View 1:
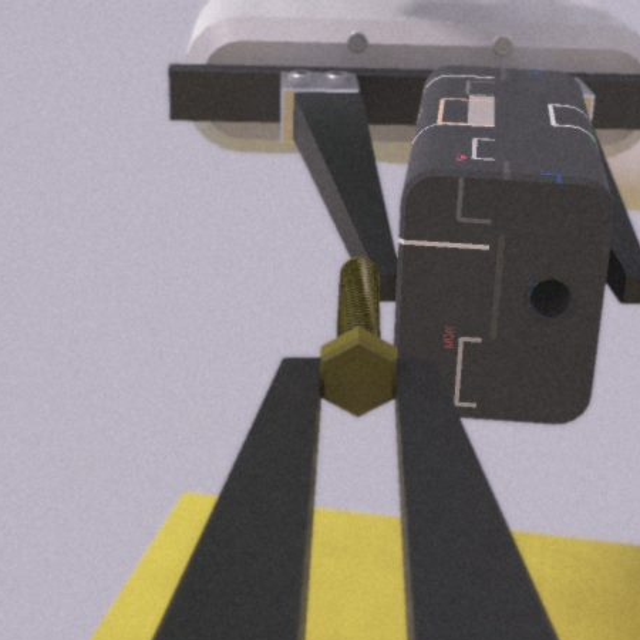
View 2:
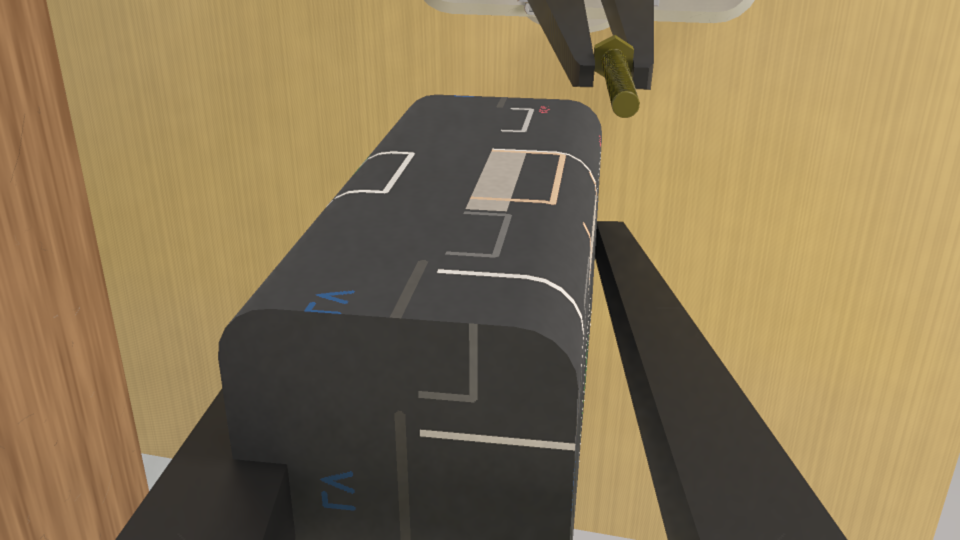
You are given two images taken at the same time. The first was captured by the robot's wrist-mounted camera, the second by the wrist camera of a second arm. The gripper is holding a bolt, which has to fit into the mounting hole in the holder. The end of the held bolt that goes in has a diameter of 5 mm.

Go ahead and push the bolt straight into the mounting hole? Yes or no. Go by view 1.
No. Swing the bolt's tail end 5° left and 2° farther from the camera, pivoting on its tip. Shift the bolt 25.8 mm right and 11.8 mm farther from the camera. Then push it straight in.
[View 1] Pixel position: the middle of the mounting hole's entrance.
(551, 301)
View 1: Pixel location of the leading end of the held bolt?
(359, 274)
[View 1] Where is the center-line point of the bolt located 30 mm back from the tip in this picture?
(358, 368)
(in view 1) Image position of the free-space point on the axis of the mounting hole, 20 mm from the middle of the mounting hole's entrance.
(557, 359)
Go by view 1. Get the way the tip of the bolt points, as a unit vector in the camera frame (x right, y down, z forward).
[-0.01, -0.39, 0.92]
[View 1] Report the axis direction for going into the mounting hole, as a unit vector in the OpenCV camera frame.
[0.08, -0.43, 0.90]
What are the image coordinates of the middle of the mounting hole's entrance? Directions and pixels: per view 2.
(454, 208)
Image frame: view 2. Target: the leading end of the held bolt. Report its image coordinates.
(625, 105)
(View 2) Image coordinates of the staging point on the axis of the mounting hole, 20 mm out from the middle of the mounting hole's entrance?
(474, 167)
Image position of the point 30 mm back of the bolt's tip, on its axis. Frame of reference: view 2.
(613, 59)
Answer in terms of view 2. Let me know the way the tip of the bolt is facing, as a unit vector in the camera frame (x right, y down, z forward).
[-0.06, 0.46, -0.88]
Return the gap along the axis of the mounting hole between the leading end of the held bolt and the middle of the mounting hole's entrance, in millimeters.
23.6 mm
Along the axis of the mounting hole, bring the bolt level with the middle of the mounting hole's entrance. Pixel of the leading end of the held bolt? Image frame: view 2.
(625, 146)
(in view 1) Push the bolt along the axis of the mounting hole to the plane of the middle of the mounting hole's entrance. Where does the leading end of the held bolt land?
(374, 214)
